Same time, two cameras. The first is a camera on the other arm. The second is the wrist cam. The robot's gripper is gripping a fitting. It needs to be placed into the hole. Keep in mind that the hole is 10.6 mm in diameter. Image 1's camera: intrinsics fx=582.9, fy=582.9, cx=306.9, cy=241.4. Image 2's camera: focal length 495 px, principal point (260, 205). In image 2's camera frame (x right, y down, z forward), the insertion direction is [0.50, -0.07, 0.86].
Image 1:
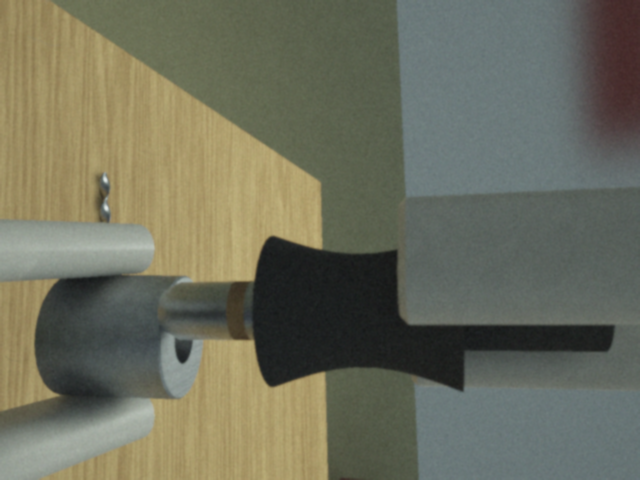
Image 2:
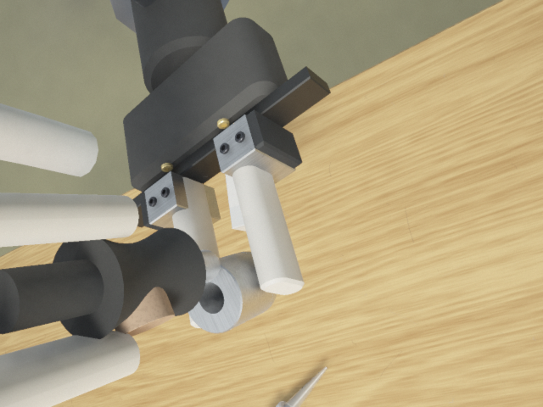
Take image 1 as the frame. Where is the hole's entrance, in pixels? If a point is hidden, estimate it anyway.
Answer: (184, 336)

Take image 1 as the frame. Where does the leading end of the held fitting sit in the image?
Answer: (167, 310)

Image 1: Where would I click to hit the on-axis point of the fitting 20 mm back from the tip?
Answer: (273, 310)

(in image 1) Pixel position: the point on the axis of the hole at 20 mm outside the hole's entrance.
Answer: (283, 339)

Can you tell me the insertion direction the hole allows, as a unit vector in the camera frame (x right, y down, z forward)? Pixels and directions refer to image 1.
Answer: [-0.99, 0.00, 0.15]

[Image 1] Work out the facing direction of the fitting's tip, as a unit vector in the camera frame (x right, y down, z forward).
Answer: [-0.98, 0.03, 0.21]

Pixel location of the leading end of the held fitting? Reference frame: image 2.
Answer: (211, 264)

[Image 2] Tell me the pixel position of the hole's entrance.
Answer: (211, 298)

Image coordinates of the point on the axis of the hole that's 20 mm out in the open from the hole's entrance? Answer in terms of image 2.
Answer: (171, 313)

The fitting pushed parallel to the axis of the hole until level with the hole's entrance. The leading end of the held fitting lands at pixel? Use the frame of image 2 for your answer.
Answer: (211, 264)

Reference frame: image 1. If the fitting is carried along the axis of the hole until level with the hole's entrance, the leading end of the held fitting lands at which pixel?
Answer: (165, 310)

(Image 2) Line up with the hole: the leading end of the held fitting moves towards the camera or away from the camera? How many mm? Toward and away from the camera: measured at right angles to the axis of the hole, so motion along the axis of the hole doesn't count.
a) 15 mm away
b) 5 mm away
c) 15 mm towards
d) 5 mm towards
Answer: b

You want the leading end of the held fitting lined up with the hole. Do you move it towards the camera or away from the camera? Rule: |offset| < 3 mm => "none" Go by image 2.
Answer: Away

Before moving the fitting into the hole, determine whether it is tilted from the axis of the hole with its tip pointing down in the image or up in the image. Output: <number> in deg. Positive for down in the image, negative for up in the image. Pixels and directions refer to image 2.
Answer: 3.9

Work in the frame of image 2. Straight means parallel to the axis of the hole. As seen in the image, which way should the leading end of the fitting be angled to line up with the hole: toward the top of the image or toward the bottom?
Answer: top

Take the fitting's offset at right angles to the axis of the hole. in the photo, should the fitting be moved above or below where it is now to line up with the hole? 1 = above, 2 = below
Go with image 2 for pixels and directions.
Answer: 2

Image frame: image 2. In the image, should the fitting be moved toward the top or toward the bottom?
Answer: Bottom

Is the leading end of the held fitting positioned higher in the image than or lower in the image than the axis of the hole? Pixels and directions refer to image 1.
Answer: Higher

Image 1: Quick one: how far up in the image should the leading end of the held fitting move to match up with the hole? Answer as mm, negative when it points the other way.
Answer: -5
